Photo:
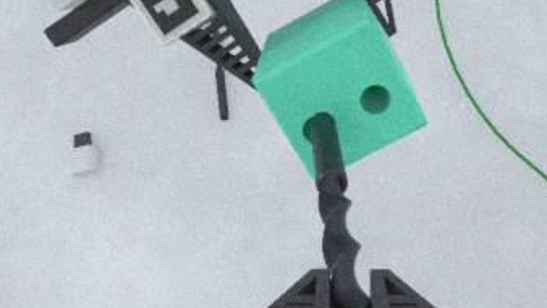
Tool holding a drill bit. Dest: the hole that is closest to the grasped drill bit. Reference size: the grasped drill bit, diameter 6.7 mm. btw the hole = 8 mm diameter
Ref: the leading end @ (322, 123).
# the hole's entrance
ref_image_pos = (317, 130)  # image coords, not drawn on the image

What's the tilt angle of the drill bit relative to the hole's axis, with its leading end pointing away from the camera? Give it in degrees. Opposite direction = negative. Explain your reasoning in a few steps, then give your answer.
If it were straight, the drill bit would be seen about 20° from end-on
It's seen about 19° from end-on
Its rear end leans 20 - 19 = 1° closer to the camera, so its leading end points farther from the camera
Answer: 1
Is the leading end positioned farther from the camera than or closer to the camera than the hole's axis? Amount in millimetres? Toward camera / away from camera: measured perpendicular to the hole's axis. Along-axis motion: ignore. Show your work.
Leading end at (322, 123), hole at (317, 130)
Gap along the axis ≈ 0.2 mm
Pushed straight in, it lands at (322, 122)
Its miss has a component of 7.6 px closer to the camera
Scale that way ≈ 3.59 px/mm
Offset = 7.6 / 3.59 = 2.1 mm
Answer: 2.1 mm closer
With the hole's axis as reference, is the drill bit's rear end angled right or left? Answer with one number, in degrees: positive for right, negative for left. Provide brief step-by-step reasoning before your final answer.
Leading end at (322, 123)
50 mm back along its center line: (335, 208)
If it were straight, that would be at (322, 211)
The difference has a component of 13.1 px right
At about 5.21 px/mm, that's 13.1 / 5.21 = 2.5 mm
Its rear end leans asin(2.5 / 50) = 3° that way, so its leading end points left
Answer: 3
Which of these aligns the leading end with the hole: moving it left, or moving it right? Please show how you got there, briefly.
Leading end at (322, 123), hole at (317, 130)
Gap along the axis ≈ 0.2 mm
Pushed straight in, it lands at (322, 122)
Its miss has a component of 4.8 px right
Scale that way ≈ 3.82 px/mm
Offset = 4.8 / 3.82 = 1.3 mm
Answer: Left
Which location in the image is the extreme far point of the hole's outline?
(317, 144)
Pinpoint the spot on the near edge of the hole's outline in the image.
(317, 115)
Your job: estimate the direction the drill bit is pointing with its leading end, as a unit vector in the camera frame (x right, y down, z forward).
[-0.08, -0.34, 0.94]
